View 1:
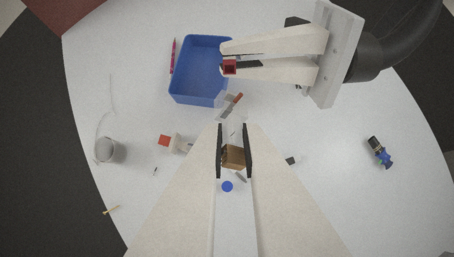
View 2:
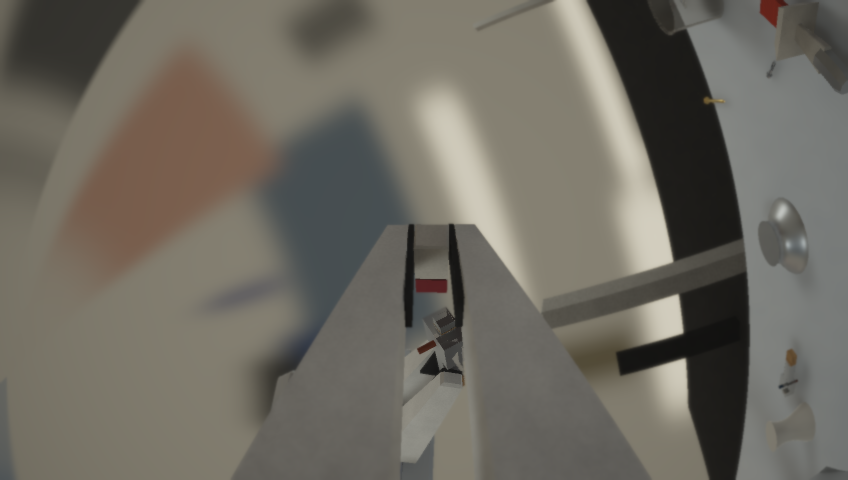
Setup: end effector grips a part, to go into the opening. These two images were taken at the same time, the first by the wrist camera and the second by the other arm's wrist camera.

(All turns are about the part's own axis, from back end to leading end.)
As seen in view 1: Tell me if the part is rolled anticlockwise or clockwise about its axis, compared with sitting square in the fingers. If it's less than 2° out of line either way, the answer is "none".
Clockwise
